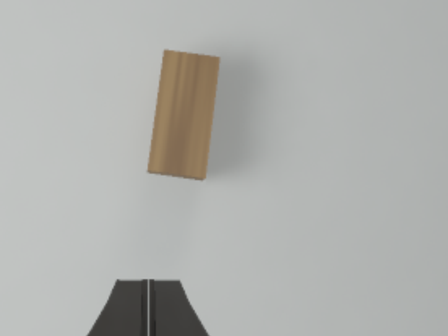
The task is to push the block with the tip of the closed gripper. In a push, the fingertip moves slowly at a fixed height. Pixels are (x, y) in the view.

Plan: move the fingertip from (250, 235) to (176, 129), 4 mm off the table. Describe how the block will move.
It slides, and turns clockwise by about 40° (seen from above).

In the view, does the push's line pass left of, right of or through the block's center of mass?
Left of it

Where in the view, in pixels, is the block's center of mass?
(183, 115)

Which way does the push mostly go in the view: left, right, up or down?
up
